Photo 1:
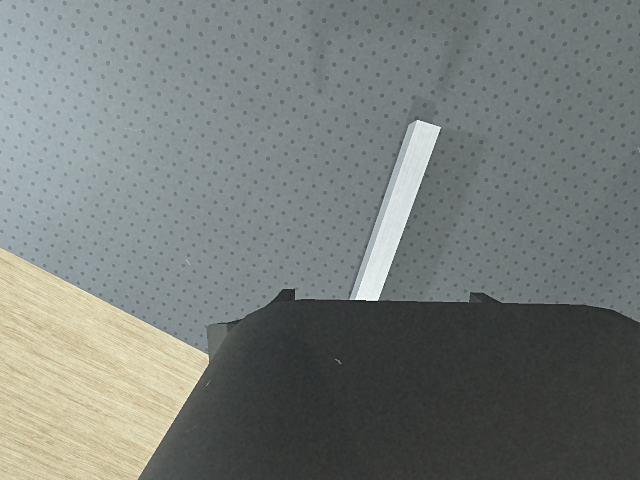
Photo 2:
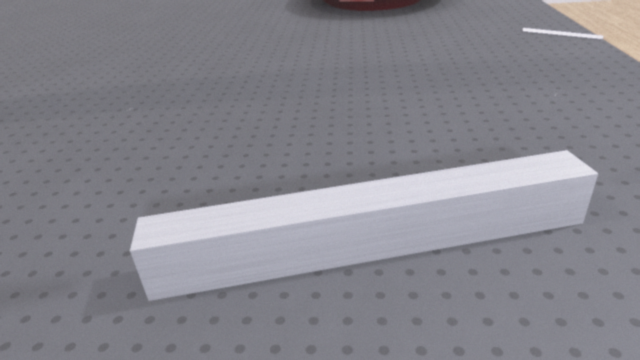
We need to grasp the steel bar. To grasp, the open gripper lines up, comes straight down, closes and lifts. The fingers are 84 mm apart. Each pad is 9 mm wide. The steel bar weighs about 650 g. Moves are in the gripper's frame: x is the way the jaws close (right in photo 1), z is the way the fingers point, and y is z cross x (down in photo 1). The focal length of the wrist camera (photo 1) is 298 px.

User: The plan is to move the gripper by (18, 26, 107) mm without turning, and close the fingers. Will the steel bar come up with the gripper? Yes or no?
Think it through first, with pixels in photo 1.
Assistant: Open fingertips: (328, 274) and (427, 276)
Their height above the table: 28 mm
Way in: clear.
Between the pads: nothing. They close 3 mm short of it.
Answer: No

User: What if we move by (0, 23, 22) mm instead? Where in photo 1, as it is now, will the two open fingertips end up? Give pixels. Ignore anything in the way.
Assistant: (299, 318) and (445, 321)

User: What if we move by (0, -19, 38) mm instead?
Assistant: (301, 241) and (442, 244)

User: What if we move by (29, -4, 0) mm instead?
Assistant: (355, 290) and (531, 294)

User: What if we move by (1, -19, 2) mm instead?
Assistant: (298, 257) and (475, 260)

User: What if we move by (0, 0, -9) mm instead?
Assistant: (293, 305) and (478, 309)

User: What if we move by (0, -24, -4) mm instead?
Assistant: (293, 251) and (479, 254)

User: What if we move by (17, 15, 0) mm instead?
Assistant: (329, 326) and (499, 329)

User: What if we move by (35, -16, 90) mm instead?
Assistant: (351, 230) and (462, 232)
